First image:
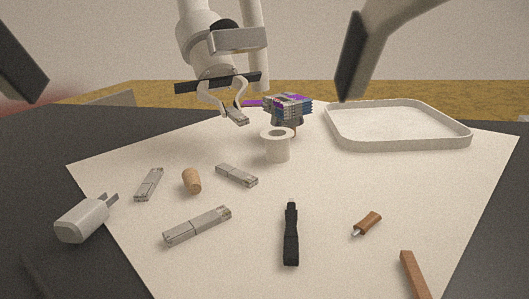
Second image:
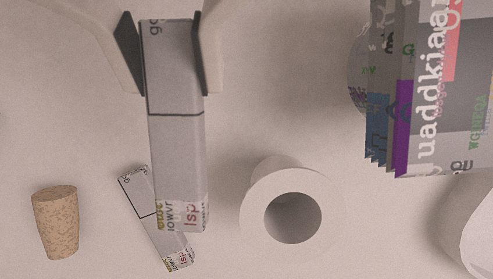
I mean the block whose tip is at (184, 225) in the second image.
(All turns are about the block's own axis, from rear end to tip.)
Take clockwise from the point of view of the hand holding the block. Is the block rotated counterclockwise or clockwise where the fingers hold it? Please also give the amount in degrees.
clockwise, 6°

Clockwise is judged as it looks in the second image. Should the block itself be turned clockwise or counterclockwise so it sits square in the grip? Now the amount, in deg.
counterclockwise, 6°

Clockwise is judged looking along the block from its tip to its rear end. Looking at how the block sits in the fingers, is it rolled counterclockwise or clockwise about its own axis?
counterclockwise
